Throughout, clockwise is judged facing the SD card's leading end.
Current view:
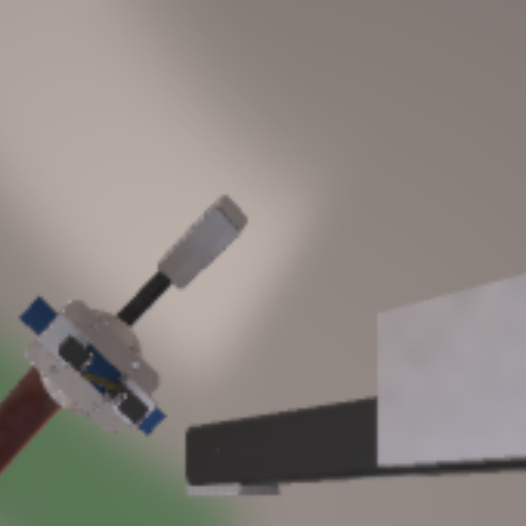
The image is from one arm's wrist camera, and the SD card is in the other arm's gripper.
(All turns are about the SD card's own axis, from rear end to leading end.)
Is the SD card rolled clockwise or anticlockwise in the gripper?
anticlockwise

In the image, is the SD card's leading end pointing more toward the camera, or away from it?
toward
